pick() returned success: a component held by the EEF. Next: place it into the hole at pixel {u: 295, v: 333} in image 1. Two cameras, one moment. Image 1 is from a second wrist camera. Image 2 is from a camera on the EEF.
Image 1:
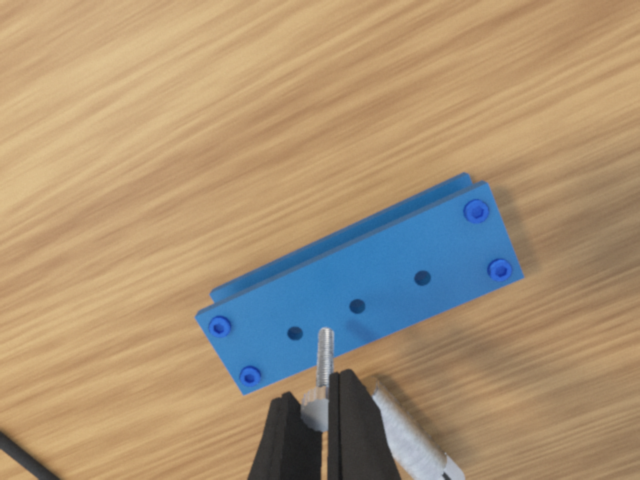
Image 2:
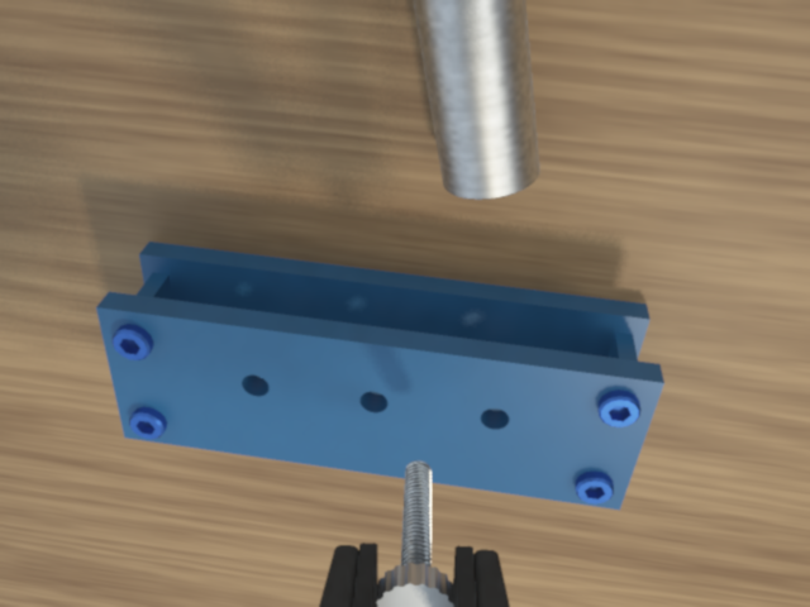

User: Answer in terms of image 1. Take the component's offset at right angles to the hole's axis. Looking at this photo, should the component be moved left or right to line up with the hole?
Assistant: It should be moved left.
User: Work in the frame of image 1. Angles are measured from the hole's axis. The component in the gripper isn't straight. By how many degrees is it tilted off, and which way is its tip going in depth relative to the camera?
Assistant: 10.2°, tip toward the camera
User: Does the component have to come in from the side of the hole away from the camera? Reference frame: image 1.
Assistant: No
